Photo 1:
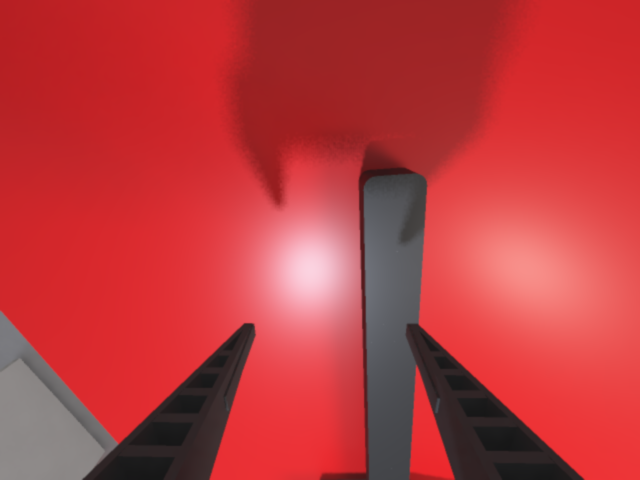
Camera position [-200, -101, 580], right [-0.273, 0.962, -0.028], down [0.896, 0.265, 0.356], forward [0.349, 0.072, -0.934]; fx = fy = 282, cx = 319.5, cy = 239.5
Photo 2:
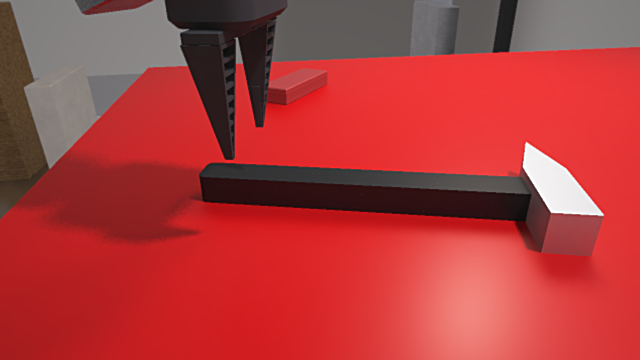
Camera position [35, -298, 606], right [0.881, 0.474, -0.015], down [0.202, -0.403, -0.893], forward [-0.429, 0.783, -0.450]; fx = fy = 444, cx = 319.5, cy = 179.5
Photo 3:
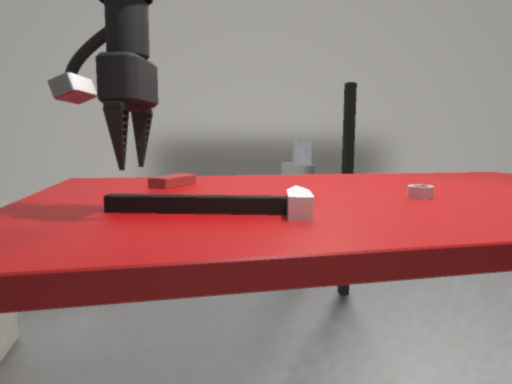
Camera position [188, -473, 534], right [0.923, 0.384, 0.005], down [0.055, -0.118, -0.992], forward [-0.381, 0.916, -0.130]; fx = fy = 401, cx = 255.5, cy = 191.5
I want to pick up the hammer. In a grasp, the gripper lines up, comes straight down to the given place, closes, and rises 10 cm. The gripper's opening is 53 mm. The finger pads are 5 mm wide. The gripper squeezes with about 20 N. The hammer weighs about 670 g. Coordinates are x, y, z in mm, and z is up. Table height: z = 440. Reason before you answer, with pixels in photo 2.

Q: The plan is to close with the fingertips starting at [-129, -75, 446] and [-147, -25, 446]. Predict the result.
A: Open fingertips: [267, 208] and [284, 176]
Their height above the table: 6 mm
Way in: clear.
The fingers overlap it by 16 mm from their tips.
Width at the pads: 25 mm
Once gripped, the pads press on it head-on.
Weight: about 670 g
Center of mass: [523, 197], 178 mm horizontally from the middle of where it's gripped
That's more twist than the pads can resist.
Answer: It swings in the fingers, since they grip too far from its center of mass.
